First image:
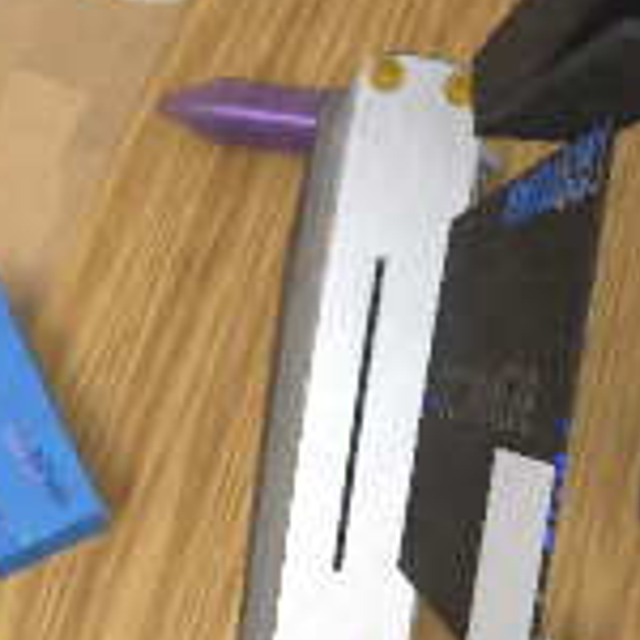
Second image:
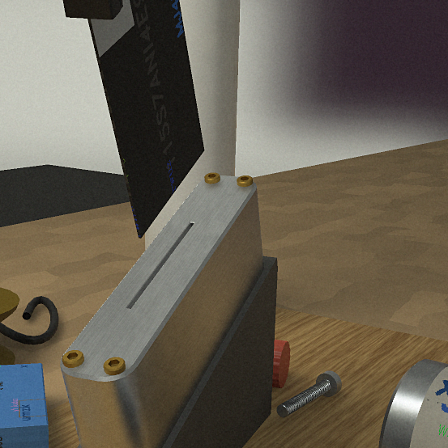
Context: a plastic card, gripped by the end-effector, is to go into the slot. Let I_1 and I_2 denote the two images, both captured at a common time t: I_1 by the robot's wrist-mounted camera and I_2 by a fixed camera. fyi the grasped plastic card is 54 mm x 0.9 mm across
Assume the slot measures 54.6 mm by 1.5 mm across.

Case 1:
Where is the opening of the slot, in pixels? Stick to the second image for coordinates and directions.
(162, 262)
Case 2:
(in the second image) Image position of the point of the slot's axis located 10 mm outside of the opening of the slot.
(158, 237)
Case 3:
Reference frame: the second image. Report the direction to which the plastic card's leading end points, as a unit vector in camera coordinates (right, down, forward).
[0.13, 0.81, 0.57]
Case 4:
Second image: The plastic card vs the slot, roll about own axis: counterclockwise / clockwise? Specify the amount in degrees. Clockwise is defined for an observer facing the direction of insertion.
0 degrees
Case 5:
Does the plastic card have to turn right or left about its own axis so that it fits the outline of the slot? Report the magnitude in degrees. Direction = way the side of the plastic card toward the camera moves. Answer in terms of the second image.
0 degrees
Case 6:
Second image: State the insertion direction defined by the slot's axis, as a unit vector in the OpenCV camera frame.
[0.09, 0.84, 0.53]
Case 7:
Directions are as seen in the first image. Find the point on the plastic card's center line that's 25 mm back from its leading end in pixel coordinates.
(452, 398)
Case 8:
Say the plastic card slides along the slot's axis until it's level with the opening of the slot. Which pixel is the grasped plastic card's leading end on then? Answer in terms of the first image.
(399, 400)
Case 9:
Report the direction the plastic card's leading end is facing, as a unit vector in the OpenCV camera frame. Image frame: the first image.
[-0.24, -0.01, 0.97]
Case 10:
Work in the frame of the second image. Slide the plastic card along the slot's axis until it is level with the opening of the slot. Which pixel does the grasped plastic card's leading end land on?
(183, 259)
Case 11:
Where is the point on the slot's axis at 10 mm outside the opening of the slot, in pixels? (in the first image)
(365, 411)
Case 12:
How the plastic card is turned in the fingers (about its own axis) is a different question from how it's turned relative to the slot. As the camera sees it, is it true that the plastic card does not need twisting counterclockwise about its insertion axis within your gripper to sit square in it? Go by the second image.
No
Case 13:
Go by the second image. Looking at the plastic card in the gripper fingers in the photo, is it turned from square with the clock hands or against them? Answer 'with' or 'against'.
with
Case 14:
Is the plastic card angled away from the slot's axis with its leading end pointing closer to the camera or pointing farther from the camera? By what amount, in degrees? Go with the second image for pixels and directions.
3 degrees farther
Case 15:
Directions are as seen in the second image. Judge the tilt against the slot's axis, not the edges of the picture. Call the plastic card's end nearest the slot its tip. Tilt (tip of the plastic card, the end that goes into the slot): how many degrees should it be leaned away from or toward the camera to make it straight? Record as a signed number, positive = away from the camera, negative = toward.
-3°
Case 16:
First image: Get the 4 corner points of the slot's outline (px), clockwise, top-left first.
(377, 261), (385, 262), (342, 565), (333, 564)
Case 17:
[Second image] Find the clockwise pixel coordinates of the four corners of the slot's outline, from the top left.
(189, 223), (193, 223), (131, 306), (127, 306)
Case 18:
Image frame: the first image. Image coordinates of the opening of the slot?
(358, 412)
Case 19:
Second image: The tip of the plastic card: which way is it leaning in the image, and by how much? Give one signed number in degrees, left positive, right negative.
-3°
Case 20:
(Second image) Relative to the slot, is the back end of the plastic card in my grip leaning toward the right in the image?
No
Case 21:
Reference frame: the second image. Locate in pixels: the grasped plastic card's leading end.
(173, 191)
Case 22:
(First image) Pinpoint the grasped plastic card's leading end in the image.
(425, 394)
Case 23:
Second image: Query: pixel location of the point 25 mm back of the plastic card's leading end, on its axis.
(160, 124)
